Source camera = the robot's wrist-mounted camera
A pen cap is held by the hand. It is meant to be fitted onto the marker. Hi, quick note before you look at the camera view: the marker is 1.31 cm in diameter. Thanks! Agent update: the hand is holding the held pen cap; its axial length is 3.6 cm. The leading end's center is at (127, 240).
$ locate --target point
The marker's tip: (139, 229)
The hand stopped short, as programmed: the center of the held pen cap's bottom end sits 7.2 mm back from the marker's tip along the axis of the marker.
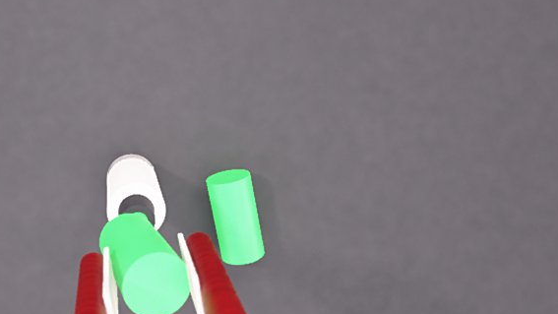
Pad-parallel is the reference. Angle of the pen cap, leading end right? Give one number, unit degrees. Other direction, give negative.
-10
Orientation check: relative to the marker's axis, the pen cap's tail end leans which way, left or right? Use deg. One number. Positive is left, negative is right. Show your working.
Leading end at (127, 240)
30 mm back along its center line: (151, 277)
If it were straight, that would be at (131, 282)
The difference has a component of 20.4 px right
At about 3.87 px/mm, that's 20.4 / 3.87 = 5.3 mm
Its tail end leans asin(5.3 / 30) = 10° that way, so its leading end points left
Answer: -10
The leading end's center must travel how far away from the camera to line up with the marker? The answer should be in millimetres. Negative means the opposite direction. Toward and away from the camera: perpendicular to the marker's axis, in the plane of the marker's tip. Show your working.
Leading end at (127, 240), marker at (139, 229)
Gap along the axis ≈ 7.2 mm
Pushed straight on, it lands at (126, 232)
Its miss has a component of 1.4 px away from the camera
Scale that way ≈ 2.94 px/mm
Offset = 1.4 / 2.94 = 0.5 mm
Answer: -0.5
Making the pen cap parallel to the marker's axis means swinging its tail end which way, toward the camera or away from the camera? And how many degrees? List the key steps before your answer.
Leading end at (127, 240)
30 mm back along its center line: (151, 277)
If it were straight, that would be at (131, 282)
The difference has a component of 2.4 px toward the camera
At about 3.54 px/mm, that's 2.4 / 3.54 = 0.7 mm
Its tail end leans asin(0.7 / 30) = 1° that way, so its leading end points away from the camera
Answer: Away, 1 degree
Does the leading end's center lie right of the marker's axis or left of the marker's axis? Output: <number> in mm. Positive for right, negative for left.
-4.0
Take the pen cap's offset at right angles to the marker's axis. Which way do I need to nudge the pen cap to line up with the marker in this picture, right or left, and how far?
Right, 4.0 mm
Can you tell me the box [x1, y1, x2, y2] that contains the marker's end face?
[132, 223, 145, 235]
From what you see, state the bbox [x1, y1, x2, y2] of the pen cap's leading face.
[99, 213, 155, 267]
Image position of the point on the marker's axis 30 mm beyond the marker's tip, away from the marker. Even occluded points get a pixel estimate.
(144, 267)
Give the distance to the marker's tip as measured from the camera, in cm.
18.6 cm
